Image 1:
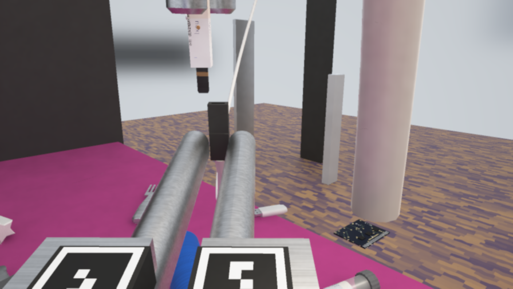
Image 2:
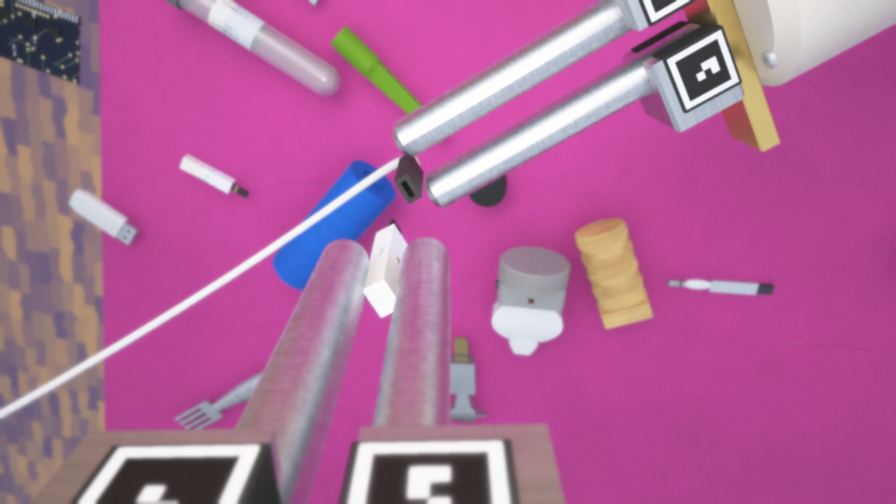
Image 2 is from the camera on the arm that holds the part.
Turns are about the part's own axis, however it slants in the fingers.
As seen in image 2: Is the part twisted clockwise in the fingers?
no

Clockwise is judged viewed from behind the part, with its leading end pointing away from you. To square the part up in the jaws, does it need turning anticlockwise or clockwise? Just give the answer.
clockwise
